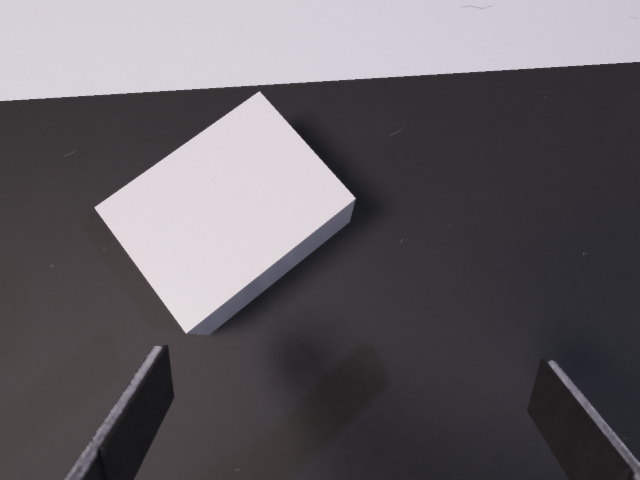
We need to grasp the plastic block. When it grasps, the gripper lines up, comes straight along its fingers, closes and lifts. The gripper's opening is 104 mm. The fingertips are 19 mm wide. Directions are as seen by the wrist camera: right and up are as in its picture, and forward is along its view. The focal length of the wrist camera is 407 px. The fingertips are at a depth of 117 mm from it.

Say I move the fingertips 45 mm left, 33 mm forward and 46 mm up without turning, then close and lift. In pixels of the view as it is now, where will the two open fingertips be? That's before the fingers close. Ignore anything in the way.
(83, 218) and (365, 228)

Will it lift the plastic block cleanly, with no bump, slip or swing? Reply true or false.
false
